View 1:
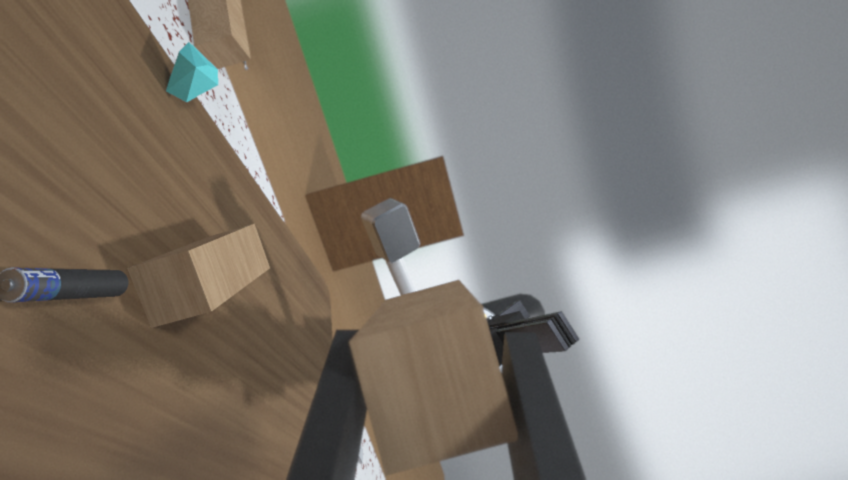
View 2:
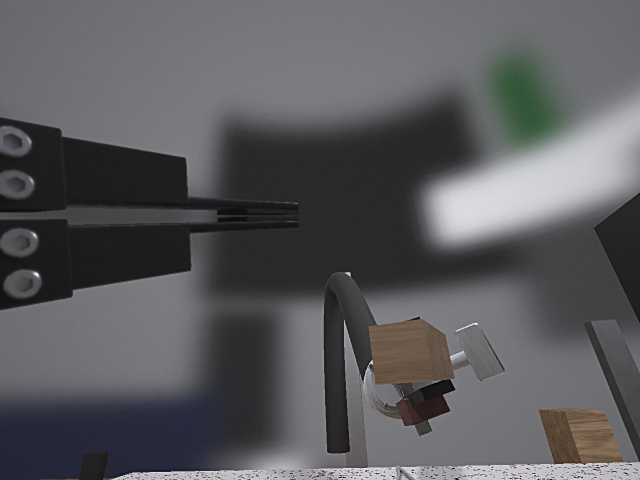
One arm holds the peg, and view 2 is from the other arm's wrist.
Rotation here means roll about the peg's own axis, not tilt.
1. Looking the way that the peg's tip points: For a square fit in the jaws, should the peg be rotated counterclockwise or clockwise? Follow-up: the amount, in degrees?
16° clockwise

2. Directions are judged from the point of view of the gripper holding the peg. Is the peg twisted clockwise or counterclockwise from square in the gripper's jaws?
counterclockwise

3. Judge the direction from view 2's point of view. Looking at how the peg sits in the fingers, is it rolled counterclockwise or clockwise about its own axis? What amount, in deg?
16° clockwise

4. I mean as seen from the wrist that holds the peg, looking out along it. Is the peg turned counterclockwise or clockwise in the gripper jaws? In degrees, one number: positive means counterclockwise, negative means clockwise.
16

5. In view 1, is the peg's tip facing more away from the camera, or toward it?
away
